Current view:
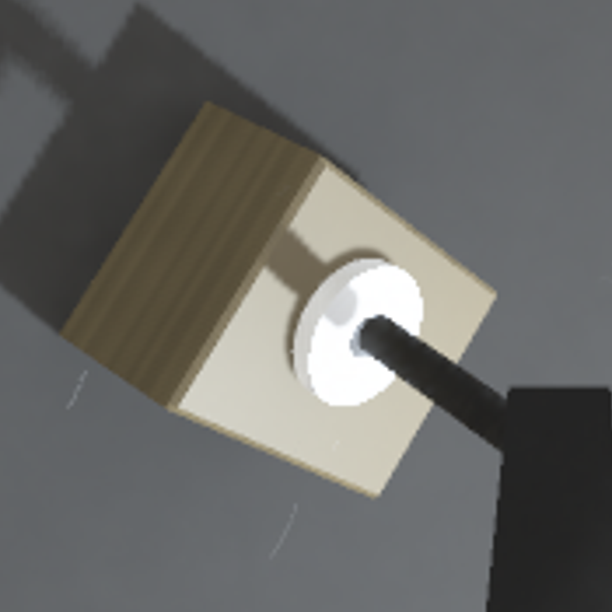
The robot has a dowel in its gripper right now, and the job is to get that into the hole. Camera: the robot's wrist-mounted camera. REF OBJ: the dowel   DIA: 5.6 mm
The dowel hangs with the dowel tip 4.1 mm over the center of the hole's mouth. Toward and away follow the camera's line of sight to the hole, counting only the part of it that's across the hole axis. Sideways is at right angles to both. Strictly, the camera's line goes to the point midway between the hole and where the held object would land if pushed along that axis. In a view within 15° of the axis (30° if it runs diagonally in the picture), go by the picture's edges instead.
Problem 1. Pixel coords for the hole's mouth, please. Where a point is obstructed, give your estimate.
[367, 337]

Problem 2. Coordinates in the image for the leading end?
[375, 334]

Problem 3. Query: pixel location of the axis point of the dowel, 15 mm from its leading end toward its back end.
[446, 384]

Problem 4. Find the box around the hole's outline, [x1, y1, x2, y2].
[349, 315, 384, 358]

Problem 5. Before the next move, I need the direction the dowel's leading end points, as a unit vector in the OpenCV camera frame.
[-0.67, -0.39, 0.63]

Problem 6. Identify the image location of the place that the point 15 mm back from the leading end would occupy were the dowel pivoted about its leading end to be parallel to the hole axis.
[458, 380]

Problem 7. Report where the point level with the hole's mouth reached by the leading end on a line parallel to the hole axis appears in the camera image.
[354, 322]

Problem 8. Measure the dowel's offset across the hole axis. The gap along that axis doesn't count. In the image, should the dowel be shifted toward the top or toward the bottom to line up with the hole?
Toward the bottom

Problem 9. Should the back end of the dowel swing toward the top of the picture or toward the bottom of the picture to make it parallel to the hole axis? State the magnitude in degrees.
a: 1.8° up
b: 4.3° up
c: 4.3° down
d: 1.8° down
b

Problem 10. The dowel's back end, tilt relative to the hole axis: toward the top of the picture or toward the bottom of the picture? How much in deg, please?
Down, 4.3°

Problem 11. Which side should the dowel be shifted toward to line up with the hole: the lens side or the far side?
the far side

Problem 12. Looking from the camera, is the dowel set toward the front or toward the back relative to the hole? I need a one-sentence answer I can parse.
It is set toward the front.

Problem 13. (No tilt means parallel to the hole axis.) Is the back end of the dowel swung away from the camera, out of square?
No

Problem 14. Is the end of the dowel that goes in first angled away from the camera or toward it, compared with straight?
away
